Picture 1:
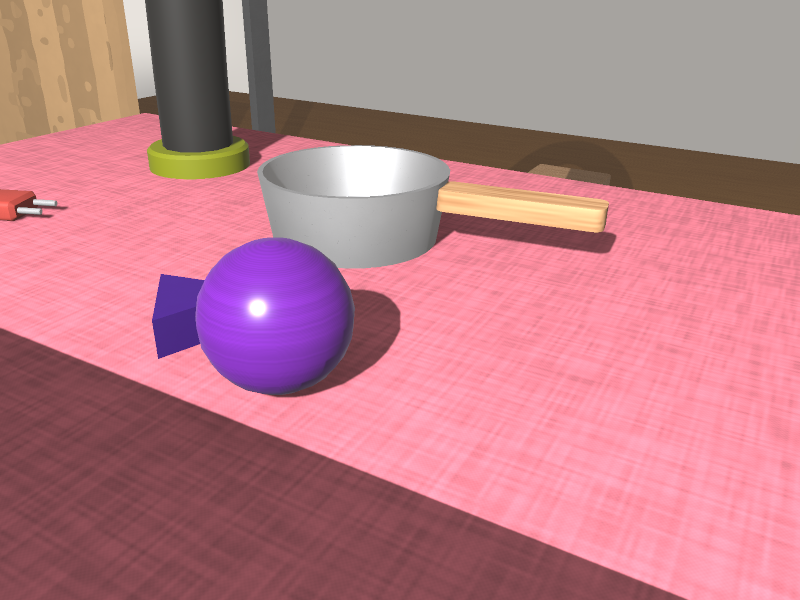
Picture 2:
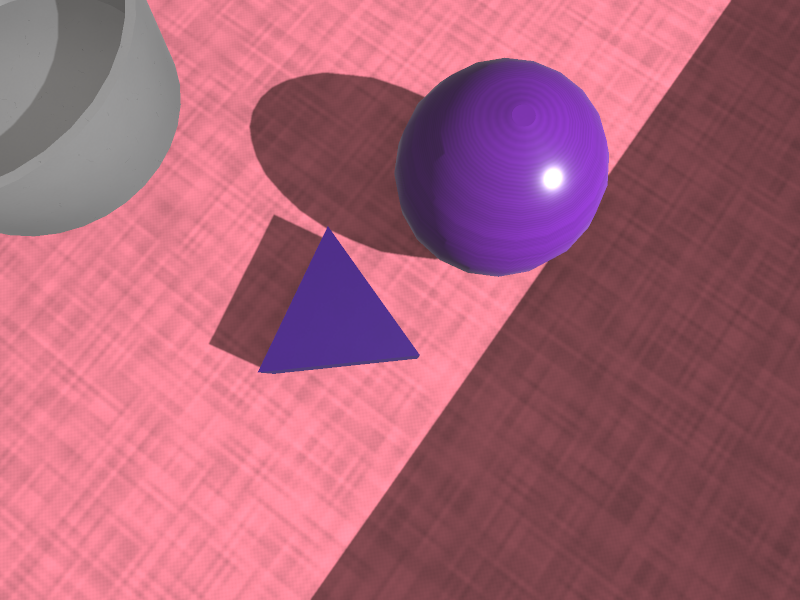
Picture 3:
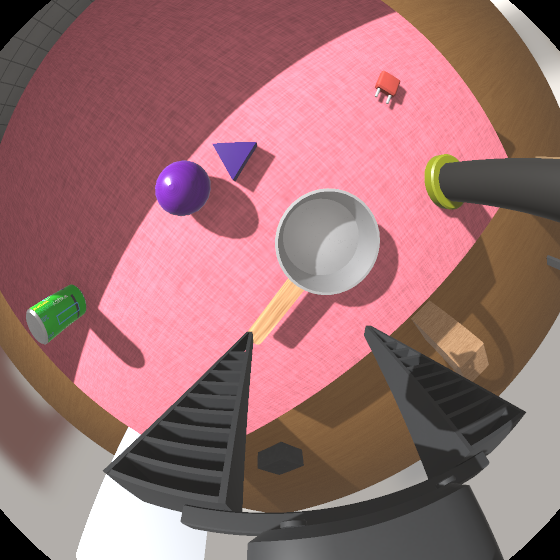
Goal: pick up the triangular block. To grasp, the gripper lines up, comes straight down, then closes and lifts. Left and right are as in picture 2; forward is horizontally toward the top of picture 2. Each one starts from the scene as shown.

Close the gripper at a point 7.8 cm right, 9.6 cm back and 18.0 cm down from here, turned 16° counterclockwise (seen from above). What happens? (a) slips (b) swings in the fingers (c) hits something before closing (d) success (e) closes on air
c

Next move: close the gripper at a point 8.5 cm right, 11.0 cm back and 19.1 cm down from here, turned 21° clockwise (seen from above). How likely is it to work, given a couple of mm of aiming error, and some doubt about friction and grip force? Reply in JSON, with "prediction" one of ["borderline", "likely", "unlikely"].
{"prediction": "borderline"}

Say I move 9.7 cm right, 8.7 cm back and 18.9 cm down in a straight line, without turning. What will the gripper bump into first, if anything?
The ball

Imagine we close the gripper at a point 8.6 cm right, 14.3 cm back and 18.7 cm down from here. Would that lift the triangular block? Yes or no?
No

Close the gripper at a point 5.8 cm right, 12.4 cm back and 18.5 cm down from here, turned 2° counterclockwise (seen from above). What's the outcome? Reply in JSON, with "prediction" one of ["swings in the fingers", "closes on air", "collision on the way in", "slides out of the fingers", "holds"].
{"prediction": "collision on the way in"}

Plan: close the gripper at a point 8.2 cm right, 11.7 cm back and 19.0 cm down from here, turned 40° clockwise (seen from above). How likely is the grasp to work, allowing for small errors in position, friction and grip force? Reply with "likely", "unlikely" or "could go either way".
unlikely
